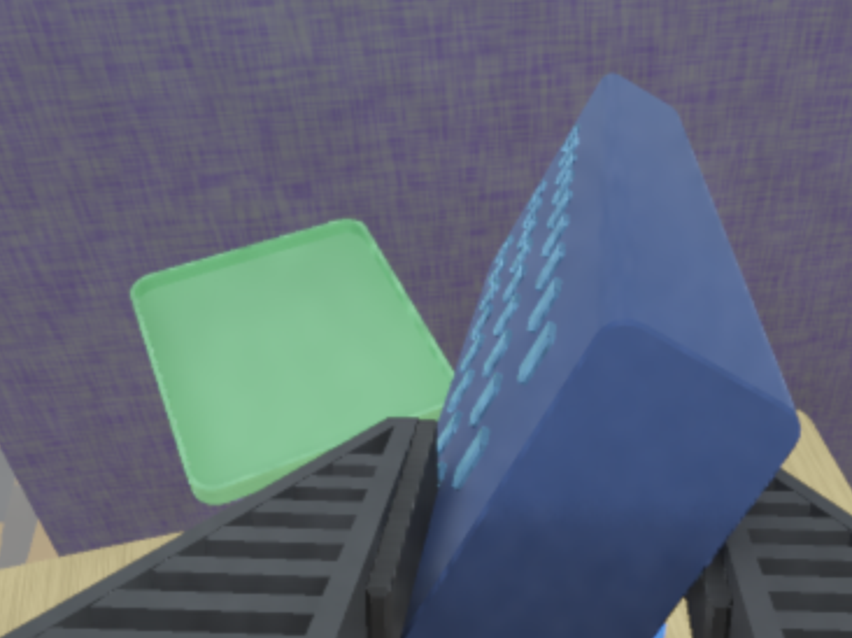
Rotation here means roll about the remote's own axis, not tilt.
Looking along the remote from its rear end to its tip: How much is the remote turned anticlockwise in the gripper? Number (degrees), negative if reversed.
-28
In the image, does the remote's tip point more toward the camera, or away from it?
Away
